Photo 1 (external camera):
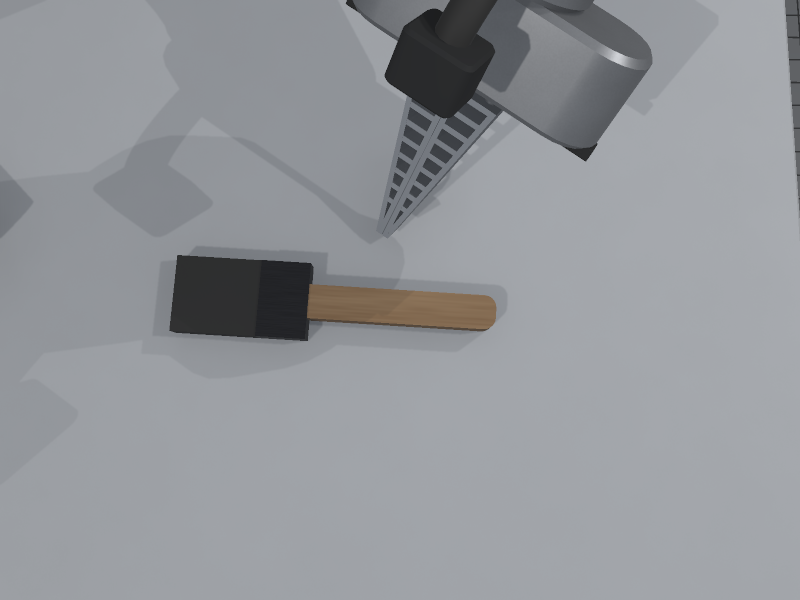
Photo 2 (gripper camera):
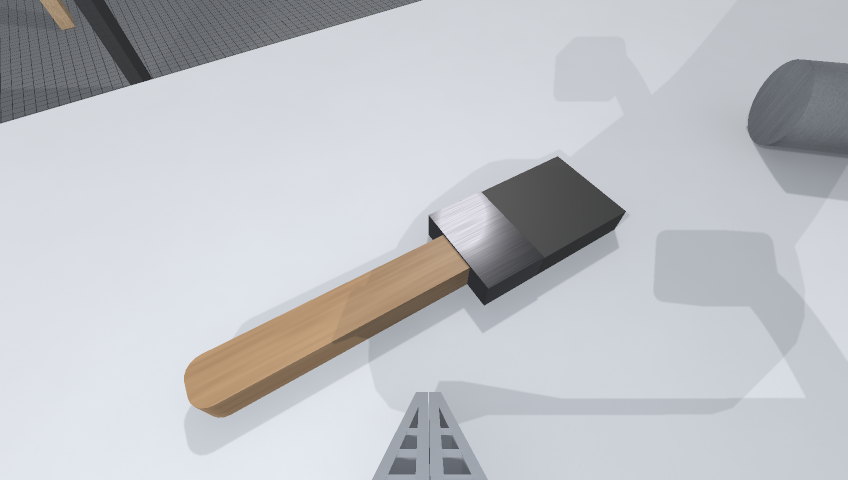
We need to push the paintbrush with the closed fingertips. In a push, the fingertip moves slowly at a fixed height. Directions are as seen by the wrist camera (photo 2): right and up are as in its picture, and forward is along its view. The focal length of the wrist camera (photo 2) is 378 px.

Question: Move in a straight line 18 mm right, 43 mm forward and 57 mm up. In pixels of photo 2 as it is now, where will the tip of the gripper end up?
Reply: [469, 229]

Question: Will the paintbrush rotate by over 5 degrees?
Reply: No.
